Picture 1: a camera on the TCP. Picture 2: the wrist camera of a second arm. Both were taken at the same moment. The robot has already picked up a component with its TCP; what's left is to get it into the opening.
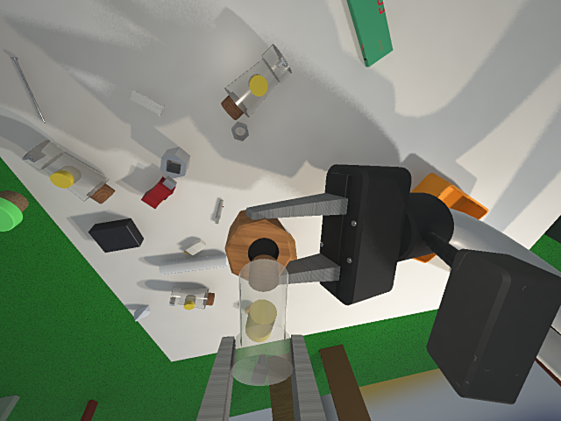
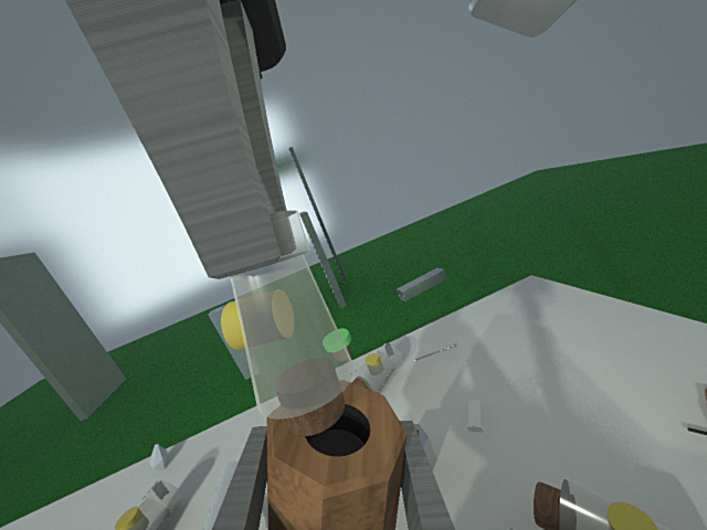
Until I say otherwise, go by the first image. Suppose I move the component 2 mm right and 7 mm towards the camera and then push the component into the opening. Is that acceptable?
Not yet. Tilt the component's tail end 9 degrees right and 17 degrees towards the camera, pivoting on its tip. Then make that move, and guide it straight in.

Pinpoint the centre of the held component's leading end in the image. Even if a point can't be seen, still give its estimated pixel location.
(264, 264)

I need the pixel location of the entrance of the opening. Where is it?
(263, 252)

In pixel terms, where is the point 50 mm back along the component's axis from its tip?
(263, 336)

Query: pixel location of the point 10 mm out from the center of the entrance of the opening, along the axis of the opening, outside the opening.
(264, 258)

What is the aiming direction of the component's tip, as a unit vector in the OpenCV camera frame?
[-0.06, -0.49, 0.87]

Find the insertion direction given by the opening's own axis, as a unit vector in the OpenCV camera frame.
[-0.17, -0.18, 0.97]

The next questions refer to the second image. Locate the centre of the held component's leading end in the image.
(317, 413)

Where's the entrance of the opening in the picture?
(337, 426)

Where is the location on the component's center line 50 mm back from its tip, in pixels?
(270, 271)

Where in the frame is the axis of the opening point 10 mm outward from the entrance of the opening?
(338, 401)

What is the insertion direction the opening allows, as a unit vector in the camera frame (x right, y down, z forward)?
[-0.06, 0.97, 0.22]

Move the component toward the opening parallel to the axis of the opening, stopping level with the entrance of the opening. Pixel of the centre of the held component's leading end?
(317, 426)

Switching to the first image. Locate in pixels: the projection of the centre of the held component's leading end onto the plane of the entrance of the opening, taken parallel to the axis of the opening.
(263, 261)

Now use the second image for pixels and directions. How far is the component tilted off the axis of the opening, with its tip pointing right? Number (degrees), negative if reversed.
19

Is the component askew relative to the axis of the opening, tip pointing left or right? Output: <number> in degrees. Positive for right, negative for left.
19
